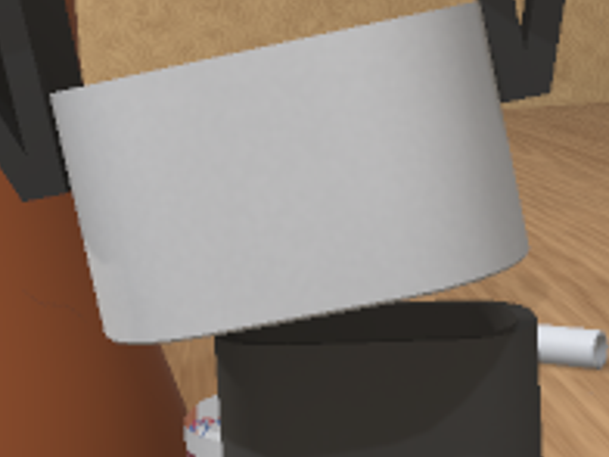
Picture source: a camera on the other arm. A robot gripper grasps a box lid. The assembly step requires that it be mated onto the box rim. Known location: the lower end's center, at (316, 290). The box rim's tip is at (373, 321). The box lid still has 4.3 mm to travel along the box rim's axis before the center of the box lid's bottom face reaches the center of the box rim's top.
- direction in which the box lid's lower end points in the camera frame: [0.21, 0.97, 0.08]
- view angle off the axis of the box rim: 76°
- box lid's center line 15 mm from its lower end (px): (276, 104)
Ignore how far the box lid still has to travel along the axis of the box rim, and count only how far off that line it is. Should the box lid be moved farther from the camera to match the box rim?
Yes
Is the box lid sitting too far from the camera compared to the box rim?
No
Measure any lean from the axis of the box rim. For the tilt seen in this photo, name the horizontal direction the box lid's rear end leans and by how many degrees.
Left, 9°
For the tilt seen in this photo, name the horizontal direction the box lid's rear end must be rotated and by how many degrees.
Right, 9°
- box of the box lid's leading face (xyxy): [107, 240, 530, 346]
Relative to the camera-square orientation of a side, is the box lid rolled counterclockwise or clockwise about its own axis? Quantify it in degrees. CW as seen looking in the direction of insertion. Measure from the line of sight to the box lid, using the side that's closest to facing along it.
clockwise, 9°
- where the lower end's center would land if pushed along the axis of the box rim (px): (320, 343)
